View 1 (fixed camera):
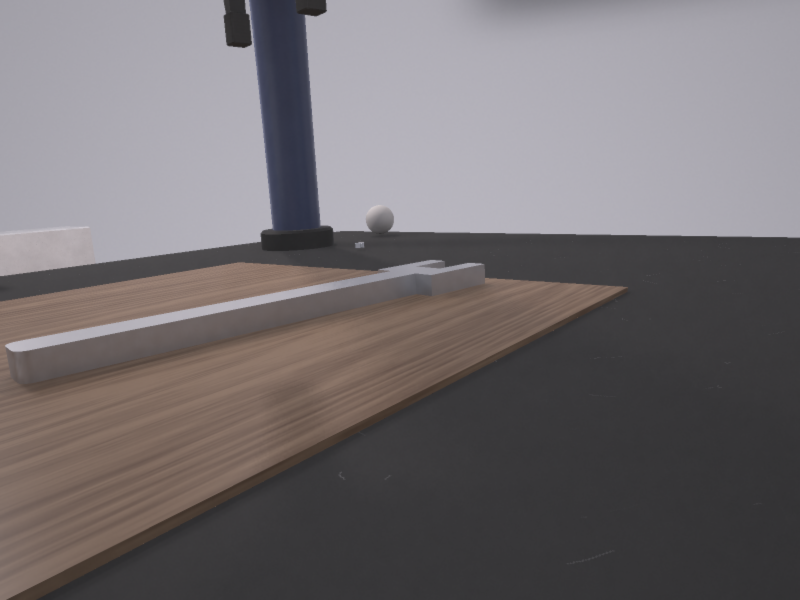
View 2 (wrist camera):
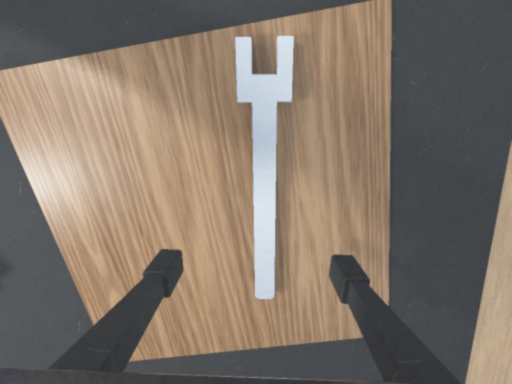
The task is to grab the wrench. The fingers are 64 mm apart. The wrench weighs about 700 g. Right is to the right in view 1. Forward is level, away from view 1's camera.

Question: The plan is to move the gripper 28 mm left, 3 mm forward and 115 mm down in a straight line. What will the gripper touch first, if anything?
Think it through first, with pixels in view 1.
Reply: Path of the gripper's tip: [272, 30] to [242, 255]
Height above the table: 149 mm to 34 mm
Nothing is in the way.
Answer: Nothing
